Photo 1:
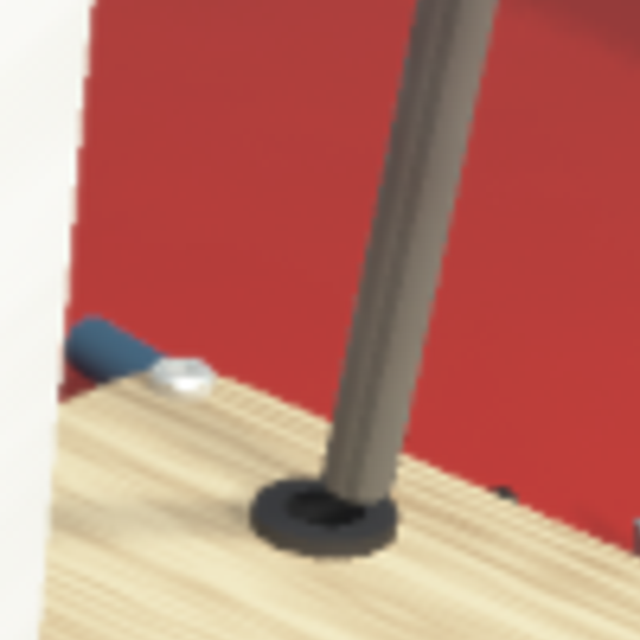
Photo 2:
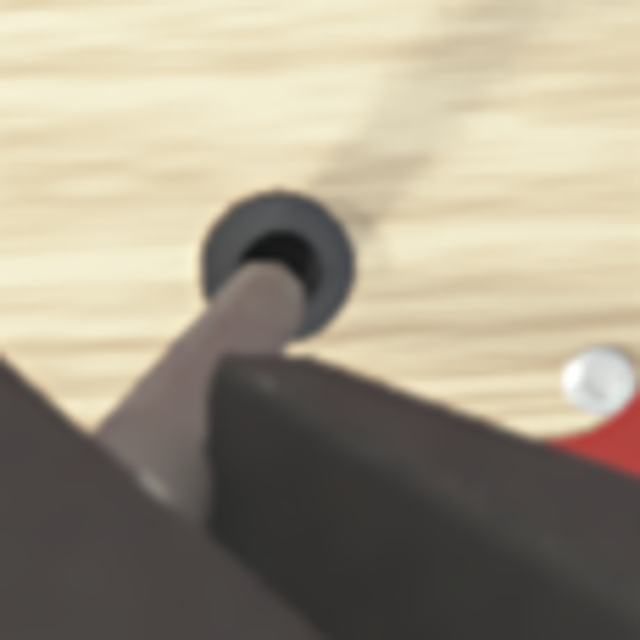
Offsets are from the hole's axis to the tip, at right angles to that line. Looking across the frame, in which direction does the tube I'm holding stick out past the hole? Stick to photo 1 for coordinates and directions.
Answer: To the right.
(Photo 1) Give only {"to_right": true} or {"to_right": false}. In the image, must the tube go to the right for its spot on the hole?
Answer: {"to_right": false}
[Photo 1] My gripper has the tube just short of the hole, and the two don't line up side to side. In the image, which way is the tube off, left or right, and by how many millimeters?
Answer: Right, 2.7 mm
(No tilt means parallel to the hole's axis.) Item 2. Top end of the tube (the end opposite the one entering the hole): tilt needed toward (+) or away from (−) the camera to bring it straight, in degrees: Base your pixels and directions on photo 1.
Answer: -21°
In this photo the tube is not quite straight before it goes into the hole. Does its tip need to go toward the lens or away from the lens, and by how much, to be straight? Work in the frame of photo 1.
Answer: Toward the lens, 21°
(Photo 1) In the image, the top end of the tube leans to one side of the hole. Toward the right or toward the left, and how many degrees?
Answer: Toward the right, 5°
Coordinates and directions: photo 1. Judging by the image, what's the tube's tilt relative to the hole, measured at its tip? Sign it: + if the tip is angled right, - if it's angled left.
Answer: -5°
